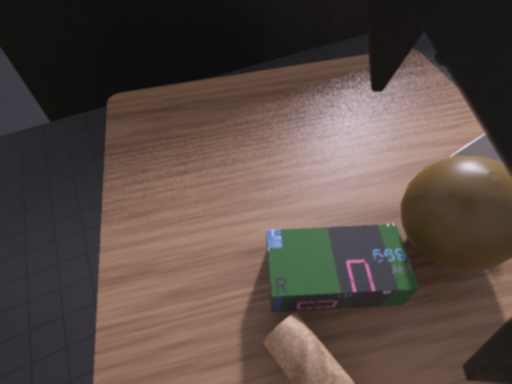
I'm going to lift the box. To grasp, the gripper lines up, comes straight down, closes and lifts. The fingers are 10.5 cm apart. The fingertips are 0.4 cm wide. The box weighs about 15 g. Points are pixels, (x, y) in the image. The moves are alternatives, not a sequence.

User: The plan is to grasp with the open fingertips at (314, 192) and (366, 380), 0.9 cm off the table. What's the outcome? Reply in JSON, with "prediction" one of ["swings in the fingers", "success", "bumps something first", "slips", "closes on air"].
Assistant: {"prediction": "success"}

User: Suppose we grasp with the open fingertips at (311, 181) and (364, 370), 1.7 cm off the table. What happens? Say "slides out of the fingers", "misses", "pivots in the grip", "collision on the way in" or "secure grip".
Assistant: secure grip

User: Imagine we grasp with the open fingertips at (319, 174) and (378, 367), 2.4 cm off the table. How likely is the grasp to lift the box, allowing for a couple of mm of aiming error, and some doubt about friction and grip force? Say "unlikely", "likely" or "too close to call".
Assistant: too close to call
